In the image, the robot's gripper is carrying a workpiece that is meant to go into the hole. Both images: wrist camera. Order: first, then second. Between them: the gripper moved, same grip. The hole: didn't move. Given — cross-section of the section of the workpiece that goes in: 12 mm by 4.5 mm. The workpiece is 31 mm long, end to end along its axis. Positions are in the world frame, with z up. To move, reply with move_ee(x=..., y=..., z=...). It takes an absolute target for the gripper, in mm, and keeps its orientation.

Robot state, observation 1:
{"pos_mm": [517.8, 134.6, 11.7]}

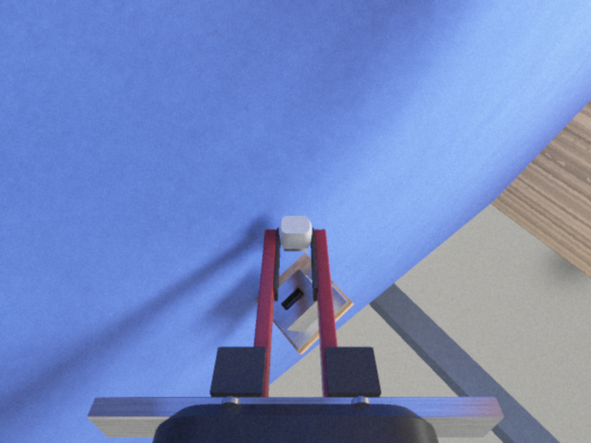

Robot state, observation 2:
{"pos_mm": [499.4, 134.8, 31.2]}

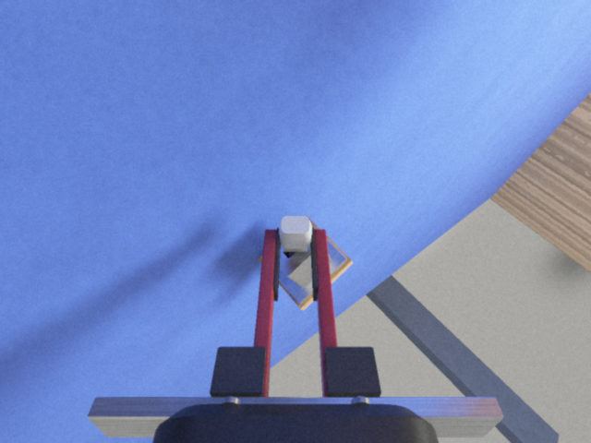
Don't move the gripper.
move_ee(x=499.4, y=134.8, z=31.2)

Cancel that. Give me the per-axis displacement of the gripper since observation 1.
[-18.4, 0.2, 19.5]

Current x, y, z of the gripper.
[499.4, 134.8, 31.2]
